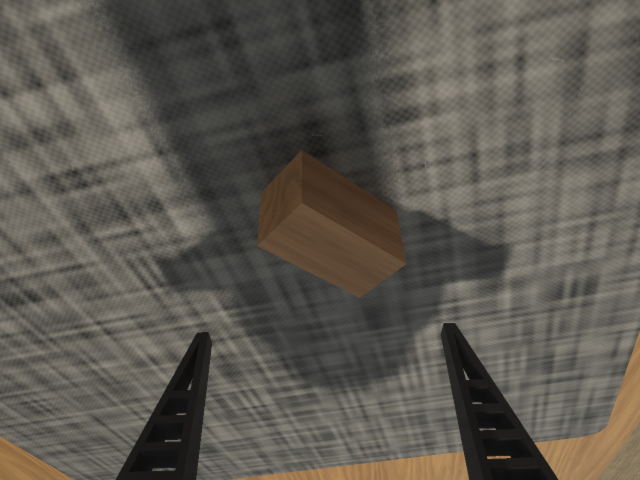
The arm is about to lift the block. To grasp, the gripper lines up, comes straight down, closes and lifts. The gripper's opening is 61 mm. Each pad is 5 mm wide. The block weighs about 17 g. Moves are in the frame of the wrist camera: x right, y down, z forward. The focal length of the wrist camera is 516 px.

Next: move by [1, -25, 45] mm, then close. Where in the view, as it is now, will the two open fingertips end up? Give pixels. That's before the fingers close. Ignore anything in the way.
[241, 243] and [415, 236]

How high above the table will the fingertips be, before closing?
17 mm

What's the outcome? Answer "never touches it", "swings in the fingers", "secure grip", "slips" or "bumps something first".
secure grip

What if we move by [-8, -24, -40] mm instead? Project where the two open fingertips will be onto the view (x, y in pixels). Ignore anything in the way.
[120, 249] and [449, 236]

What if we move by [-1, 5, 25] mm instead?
[222, 339] and [418, 332]

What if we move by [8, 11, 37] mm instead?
[258, 348] and [440, 342]

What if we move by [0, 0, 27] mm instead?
[228, 321] and [421, 314]
